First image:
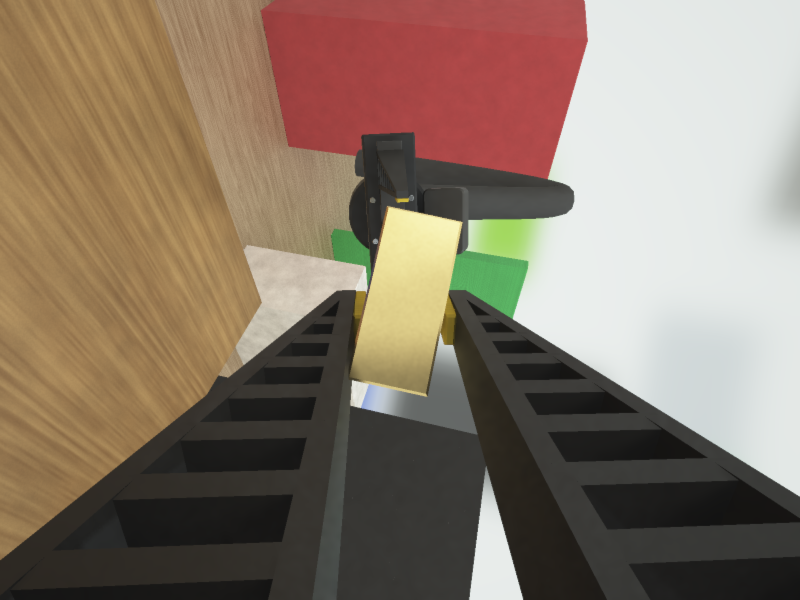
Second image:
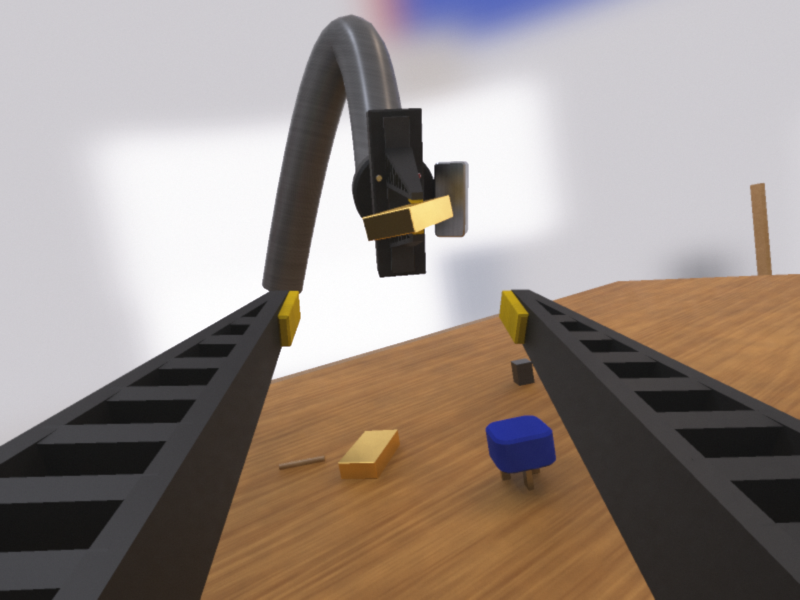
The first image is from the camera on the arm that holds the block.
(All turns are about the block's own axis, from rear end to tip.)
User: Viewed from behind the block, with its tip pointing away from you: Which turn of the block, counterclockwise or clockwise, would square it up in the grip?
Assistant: Counterclockwise
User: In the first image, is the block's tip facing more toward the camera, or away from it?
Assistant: Away
